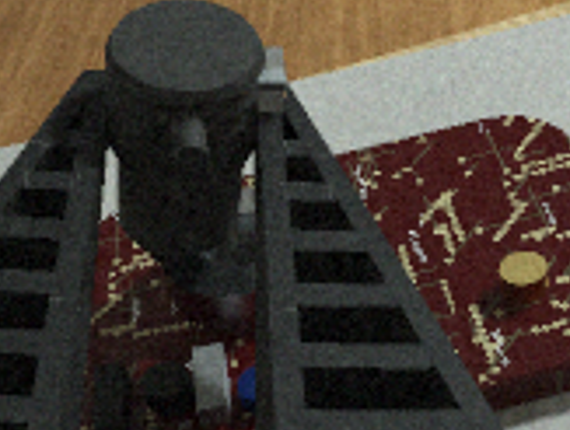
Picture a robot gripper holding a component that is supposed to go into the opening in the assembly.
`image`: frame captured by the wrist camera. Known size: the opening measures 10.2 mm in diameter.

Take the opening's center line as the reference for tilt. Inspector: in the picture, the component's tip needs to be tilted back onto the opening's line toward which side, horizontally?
Right
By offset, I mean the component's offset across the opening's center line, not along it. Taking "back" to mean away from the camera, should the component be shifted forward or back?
forward
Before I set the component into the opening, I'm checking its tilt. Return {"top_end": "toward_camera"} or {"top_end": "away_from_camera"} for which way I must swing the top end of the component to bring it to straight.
{"top_end": "away_from_camera"}
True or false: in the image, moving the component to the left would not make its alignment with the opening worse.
False
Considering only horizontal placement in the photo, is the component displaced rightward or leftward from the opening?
It's displaced leftward.
